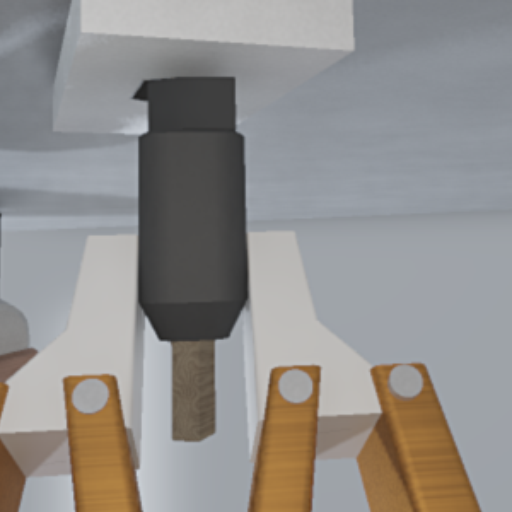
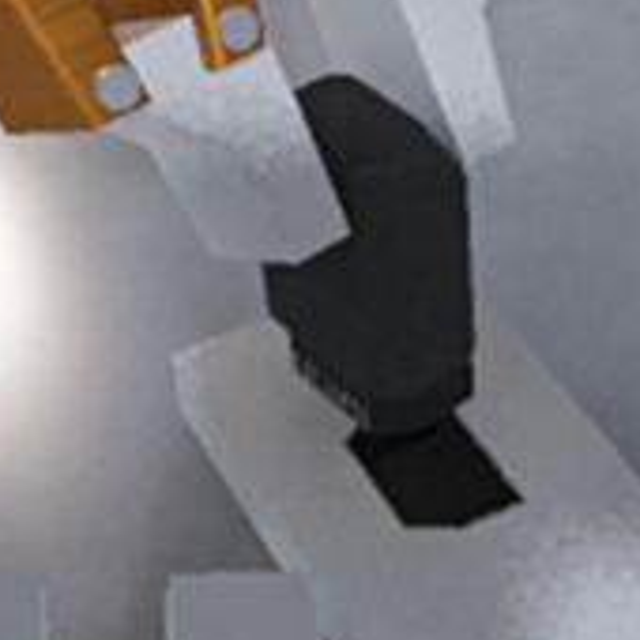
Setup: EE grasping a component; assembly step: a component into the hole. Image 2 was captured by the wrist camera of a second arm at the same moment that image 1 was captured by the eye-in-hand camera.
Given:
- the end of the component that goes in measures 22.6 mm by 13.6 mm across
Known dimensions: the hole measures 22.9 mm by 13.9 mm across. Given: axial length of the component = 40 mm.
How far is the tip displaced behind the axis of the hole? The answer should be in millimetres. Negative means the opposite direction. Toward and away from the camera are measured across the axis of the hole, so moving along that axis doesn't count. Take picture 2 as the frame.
+12.6
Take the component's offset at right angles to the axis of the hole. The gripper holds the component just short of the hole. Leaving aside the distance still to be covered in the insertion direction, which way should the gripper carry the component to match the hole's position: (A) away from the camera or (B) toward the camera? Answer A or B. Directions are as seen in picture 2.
B
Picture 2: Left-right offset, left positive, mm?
5.6 mm
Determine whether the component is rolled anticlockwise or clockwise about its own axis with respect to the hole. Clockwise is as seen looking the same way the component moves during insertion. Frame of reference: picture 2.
anticlockwise
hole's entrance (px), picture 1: (175, 91)
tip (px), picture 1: (191, 91)
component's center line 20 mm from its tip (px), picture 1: (192, 211)
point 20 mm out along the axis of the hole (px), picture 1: (176, 199)
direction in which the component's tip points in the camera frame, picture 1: [-0.03, -0.99, 0.12]
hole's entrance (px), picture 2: (427, 462)
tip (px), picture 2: (374, 377)
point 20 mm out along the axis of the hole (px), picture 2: (418, 341)
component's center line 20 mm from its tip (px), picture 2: (363, 255)
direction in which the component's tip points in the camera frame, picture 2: [0.07, 0.73, 0.68]
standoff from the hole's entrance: 3.0 mm
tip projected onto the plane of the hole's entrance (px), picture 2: (376, 395)
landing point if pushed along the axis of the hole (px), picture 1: (191, 74)
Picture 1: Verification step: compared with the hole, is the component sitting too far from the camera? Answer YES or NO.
NO
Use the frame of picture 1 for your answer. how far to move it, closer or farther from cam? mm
farther, 13.5 mm
